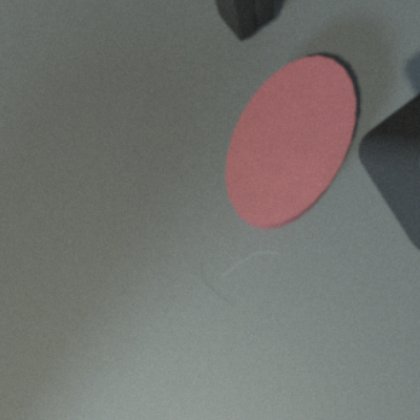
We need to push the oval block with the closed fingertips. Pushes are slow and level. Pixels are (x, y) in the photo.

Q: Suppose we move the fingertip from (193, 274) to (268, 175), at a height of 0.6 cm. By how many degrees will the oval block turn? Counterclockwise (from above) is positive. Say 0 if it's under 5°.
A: 0
